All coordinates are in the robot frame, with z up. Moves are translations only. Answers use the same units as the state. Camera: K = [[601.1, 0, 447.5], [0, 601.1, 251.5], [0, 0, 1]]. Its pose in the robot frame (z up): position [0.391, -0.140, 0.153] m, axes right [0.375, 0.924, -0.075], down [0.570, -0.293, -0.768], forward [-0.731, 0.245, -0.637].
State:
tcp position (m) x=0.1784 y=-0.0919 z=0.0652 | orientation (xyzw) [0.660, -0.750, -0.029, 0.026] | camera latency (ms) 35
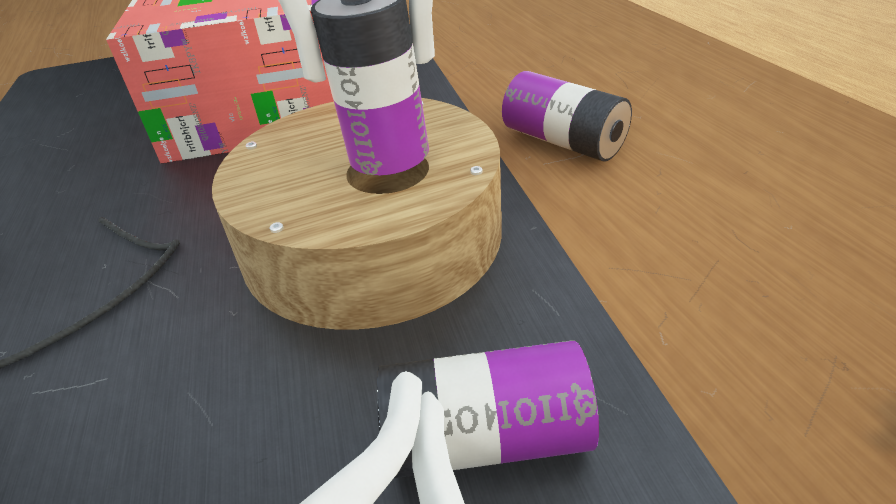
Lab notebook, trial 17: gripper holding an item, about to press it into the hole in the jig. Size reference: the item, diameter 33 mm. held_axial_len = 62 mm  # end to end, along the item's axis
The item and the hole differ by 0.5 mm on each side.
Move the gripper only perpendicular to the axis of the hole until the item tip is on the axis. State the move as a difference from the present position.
x=0.0032 y=-0.0025 z=0.0000
